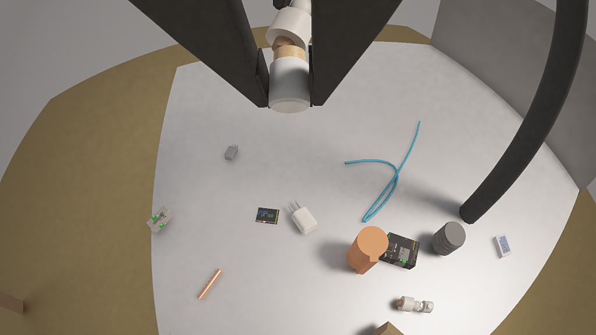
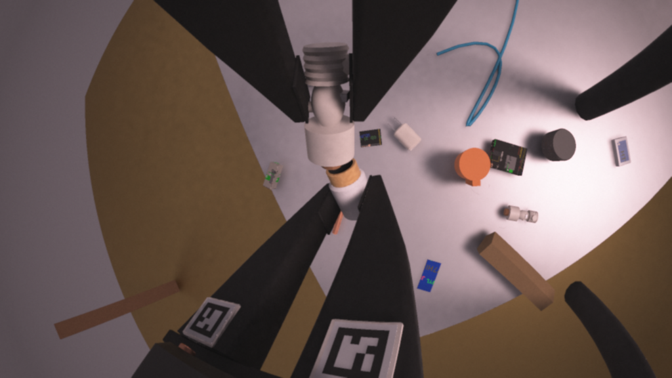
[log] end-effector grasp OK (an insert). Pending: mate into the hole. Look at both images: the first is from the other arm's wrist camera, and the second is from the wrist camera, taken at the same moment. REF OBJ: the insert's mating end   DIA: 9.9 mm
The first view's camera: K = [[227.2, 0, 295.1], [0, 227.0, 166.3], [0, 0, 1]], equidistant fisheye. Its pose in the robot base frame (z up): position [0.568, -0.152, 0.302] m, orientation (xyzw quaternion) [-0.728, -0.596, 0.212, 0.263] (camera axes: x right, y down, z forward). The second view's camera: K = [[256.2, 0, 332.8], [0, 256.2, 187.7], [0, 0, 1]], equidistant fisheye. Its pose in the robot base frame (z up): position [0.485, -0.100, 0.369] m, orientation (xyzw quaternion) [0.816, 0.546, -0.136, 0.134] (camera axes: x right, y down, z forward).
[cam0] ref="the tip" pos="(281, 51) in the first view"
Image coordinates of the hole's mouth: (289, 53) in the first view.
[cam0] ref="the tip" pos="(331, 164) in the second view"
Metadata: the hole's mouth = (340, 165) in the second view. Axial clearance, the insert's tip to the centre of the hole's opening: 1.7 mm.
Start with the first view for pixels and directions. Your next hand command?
Swing the insert's back end 20 degrees to the left, pivoting on its tip. Move the insert 3.9 mm to the right and 0.6 mm nearer to the camera. Then slide it straight in.
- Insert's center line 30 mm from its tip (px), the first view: (302, 8)
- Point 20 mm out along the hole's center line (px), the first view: (289, 21)
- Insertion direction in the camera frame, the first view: [0.01, 1.00, -0.07]
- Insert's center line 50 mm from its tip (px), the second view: (325, 50)
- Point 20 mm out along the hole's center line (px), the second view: (322, 127)
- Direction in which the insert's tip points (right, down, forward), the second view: [0.04, 0.78, 0.63]
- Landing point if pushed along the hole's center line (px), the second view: (332, 167)
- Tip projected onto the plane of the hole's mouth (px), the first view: (281, 54)
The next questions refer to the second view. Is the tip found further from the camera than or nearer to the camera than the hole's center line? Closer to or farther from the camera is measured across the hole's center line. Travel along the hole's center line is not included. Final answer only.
Further
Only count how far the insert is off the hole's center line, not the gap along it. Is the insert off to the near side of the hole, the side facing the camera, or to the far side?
far
